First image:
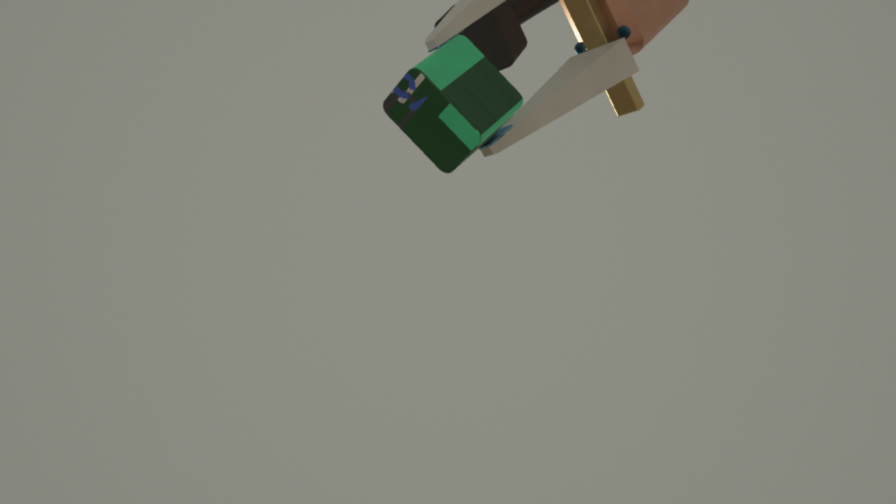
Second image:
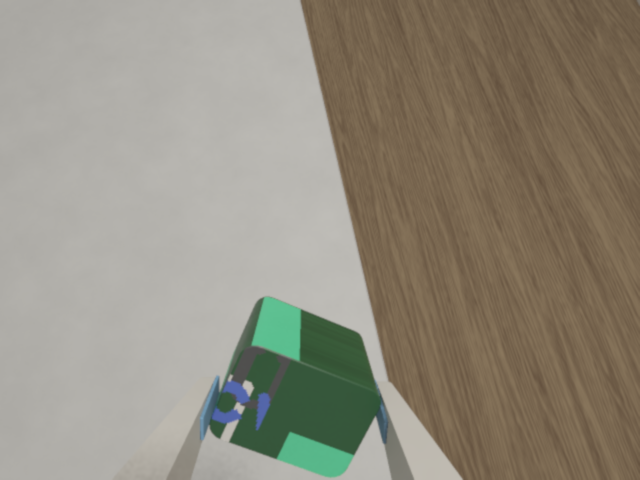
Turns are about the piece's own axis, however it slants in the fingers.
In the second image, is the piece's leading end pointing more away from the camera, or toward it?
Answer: Away
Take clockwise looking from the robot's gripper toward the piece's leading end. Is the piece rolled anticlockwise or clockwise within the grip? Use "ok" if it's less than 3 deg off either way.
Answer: Clockwise
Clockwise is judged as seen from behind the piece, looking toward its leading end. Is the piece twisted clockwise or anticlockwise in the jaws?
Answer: Clockwise
